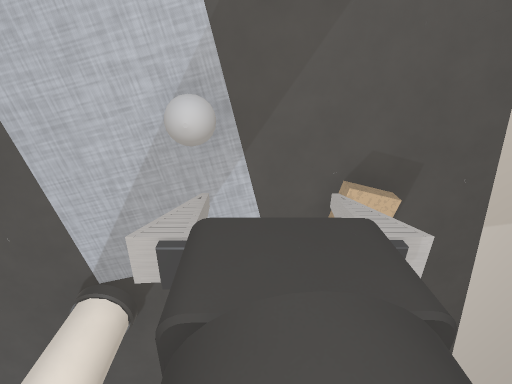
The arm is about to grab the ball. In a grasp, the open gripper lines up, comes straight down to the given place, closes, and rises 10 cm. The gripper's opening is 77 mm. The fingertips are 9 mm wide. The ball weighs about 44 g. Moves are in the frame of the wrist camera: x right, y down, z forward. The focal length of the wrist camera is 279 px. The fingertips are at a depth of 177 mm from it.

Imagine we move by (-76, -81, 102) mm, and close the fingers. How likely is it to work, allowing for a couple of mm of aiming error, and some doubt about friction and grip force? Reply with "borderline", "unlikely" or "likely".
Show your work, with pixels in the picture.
Open fingertips: (149, 115) and (227, 116)
Their height above the table: 32 mm
Way in: clear.
The fingers overlap it by 20 mm from their tips.
Width at the pads: 49 mm
Once gripped, the pads press on it about 10° from head-on.
Weight: about 44 g
Center of mass: (190, 120), 6 mm horizontally from the middle of where it's gripped
The pads can hold that.
Answer: likely
